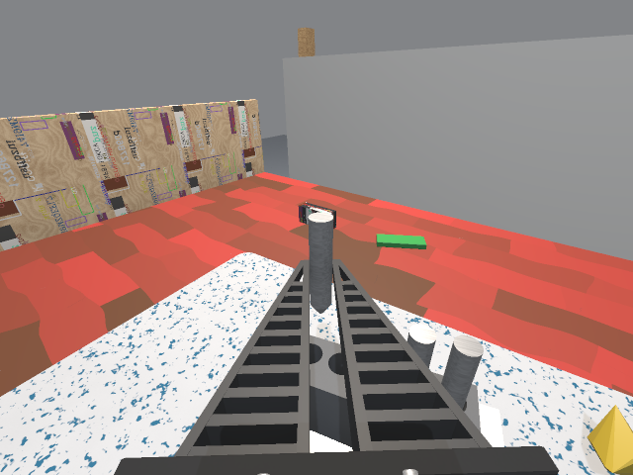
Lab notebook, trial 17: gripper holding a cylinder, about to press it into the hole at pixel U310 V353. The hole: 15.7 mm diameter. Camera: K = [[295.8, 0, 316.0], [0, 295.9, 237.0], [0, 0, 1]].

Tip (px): (320, 312)
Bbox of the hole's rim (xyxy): [297, 343, 322, 364]
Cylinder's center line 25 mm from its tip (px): (320, 278)
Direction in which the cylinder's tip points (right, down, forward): [0.01, 0.89, 0.46]
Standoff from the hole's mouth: 26 mm
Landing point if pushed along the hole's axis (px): (320, 342)
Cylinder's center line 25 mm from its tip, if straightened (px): (320, 278)
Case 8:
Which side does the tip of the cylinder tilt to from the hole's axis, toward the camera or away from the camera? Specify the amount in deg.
0.7 degrees toward
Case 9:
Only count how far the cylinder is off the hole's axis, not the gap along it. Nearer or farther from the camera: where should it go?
nearer
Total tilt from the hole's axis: 0.8 degrees
